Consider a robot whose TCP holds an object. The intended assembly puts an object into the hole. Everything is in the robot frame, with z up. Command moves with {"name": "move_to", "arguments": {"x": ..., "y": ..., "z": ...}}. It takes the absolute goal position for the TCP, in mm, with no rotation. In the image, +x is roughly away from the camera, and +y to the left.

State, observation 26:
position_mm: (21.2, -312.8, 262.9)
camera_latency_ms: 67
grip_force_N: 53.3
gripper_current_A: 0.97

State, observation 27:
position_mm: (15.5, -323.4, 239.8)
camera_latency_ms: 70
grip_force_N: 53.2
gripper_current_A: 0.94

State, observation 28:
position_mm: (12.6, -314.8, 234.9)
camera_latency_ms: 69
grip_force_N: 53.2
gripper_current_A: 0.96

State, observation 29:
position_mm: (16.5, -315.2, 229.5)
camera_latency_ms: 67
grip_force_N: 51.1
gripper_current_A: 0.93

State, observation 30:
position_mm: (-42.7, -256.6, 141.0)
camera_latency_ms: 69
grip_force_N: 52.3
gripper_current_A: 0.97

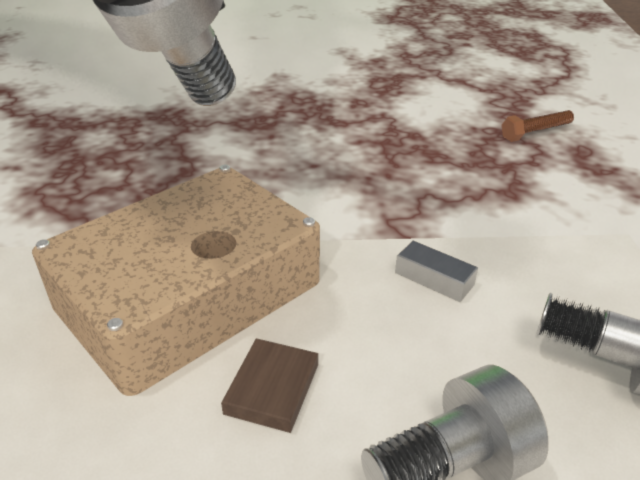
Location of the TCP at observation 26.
(21.2, -312.8, 262.9)
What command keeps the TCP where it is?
{"name": "move_to", "arguments": {"x": -42.7, "y": -256.6, "z": 141.0}}
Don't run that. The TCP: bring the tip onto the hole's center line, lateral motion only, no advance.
{"name": "move_to", "arguments": {"x": -50.5, "y": -250.3, "z": 141.0}}
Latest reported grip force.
52.3 N
